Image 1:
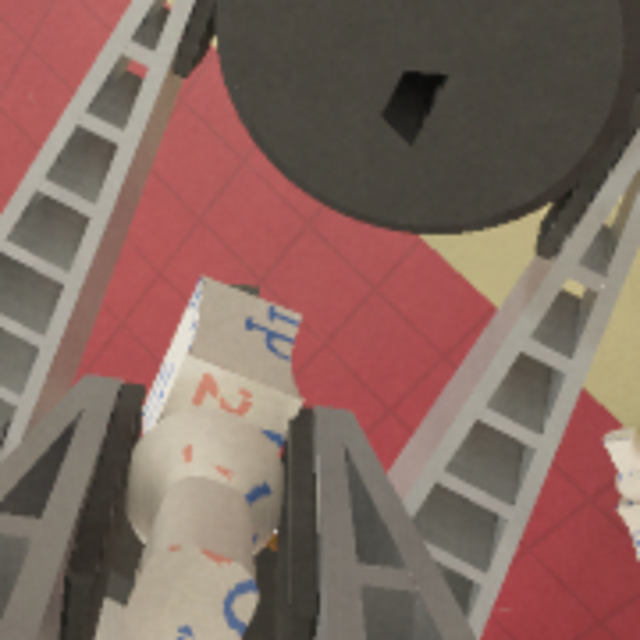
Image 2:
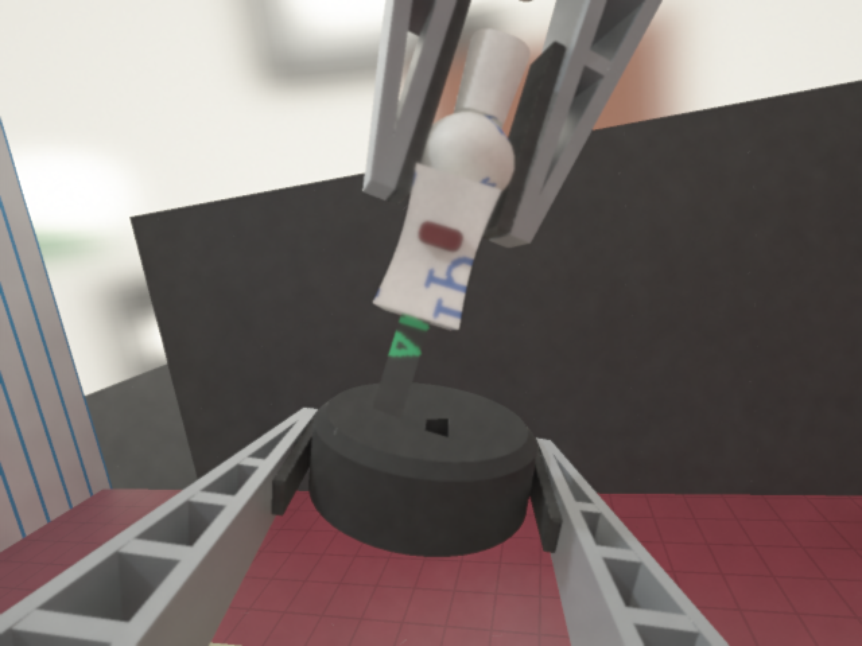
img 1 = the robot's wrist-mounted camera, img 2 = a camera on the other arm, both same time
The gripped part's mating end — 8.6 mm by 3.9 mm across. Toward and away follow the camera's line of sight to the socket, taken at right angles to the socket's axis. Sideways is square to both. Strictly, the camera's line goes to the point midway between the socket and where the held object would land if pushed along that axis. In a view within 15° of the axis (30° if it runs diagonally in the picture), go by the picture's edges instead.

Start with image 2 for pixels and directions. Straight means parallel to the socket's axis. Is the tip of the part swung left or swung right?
It's swung left.
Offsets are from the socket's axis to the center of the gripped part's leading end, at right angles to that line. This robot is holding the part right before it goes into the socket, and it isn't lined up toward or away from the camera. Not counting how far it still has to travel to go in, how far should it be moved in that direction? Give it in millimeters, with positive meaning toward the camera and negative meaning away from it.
-26 mm
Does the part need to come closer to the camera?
No.
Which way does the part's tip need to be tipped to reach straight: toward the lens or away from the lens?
Away from the lens, by 11.2°.
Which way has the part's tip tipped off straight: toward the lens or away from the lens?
Toward the lens, by 11.2°.
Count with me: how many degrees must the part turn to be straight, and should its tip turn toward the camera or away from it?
11.2 degrees, away from the camera.
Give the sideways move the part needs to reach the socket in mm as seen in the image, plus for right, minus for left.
+8 mm
